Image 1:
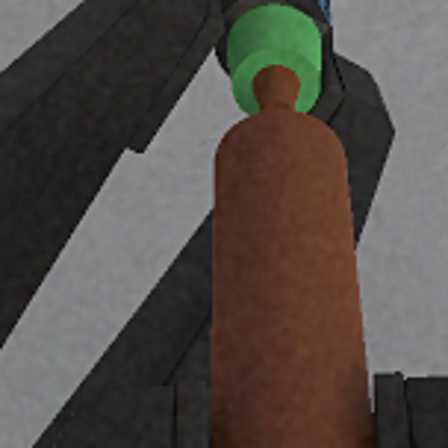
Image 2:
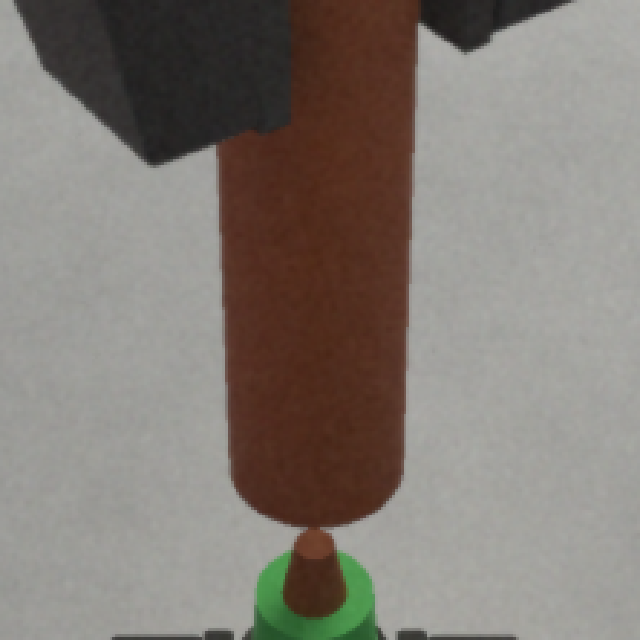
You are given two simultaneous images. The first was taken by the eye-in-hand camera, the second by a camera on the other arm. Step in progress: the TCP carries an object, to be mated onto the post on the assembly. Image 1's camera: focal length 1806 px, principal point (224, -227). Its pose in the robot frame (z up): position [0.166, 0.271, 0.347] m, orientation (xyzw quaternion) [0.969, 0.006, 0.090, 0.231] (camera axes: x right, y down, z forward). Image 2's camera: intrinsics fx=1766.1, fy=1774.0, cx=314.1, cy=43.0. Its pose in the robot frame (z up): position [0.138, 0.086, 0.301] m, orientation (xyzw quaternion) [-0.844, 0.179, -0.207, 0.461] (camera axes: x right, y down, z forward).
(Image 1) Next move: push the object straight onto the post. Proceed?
Yes. It's lined up and straight, so slide it straight on.
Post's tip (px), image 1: (277, 114)
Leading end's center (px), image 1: (279, 163)
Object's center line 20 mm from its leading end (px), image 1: (285, 300)
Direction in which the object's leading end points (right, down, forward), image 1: [0.00, -0.38, 0.92]
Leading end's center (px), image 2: (316, 465)
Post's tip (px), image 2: (314, 543)
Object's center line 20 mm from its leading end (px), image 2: (315, 245)
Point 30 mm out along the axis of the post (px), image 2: (314, 221)
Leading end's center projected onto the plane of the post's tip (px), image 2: (316, 545)
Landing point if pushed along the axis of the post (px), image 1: (277, 115)
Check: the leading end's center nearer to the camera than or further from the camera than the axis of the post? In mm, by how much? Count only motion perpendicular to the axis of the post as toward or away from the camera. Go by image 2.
0.2 mm nearer
